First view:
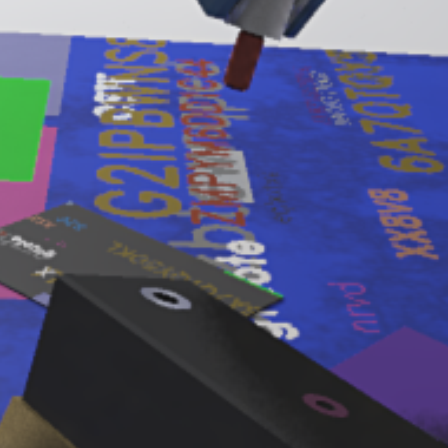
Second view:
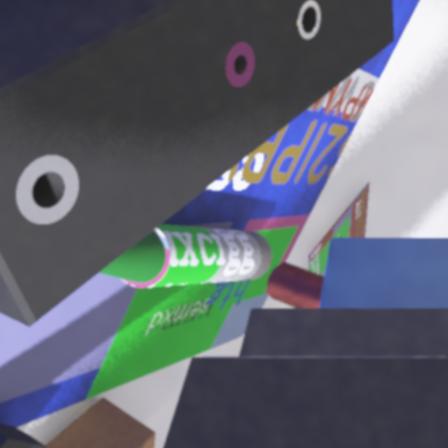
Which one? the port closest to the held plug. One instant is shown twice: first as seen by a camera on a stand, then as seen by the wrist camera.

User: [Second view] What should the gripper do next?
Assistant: It's lined up and straight, so guide it straight in.
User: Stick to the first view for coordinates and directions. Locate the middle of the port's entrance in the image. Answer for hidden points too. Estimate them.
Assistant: [166, 298]
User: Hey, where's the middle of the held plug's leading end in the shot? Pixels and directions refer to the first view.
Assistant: [234, 88]
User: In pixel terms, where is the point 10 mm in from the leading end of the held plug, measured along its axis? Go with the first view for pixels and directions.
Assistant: [251, 36]
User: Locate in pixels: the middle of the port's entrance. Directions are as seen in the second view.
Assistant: [48, 190]
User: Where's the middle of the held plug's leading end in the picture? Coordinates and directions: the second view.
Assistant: [275, 278]
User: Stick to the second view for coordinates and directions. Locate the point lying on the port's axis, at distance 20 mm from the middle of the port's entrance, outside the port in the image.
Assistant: [143, 226]
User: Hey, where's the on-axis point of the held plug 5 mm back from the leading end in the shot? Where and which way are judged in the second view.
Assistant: [305, 290]
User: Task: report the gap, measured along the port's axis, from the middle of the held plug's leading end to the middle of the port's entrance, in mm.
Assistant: 45
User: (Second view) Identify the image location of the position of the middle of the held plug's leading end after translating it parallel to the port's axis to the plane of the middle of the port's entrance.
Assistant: [47, 190]
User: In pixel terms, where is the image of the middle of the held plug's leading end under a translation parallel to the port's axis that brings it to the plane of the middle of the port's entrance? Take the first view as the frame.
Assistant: [165, 298]
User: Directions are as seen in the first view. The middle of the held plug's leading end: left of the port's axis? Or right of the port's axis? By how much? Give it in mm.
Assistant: 0 mm
